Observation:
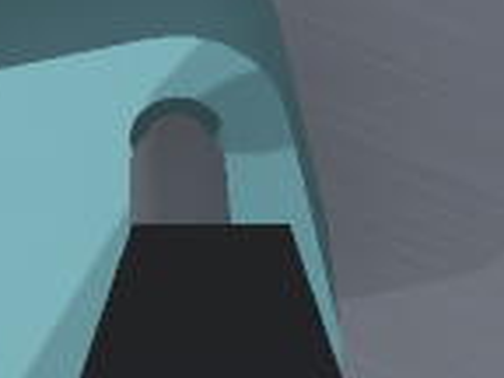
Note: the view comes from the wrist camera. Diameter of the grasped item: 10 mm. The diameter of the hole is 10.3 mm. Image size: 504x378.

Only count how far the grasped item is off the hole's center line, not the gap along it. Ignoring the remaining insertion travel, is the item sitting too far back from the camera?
No.
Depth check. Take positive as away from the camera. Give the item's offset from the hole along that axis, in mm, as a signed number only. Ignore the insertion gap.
-0.8
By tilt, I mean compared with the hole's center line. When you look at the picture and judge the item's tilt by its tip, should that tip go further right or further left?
The tip should go further right.
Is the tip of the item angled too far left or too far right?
Too far left
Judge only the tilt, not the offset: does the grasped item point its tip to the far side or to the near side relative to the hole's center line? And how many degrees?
far side, 1°
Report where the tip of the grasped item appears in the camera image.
(176, 139)
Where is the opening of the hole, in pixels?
(177, 139)
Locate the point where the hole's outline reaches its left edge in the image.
(129, 137)
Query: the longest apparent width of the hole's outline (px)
96 px
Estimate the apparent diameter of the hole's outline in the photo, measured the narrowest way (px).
83 px
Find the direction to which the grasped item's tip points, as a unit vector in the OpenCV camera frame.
[-0.04, -0.42, 0.91]
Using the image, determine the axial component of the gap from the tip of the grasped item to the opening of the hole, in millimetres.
1.4 mm
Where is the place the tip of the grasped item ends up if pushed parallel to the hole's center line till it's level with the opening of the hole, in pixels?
(176, 132)
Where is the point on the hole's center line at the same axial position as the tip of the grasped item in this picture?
(177, 145)
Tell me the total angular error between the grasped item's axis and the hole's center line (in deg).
2°
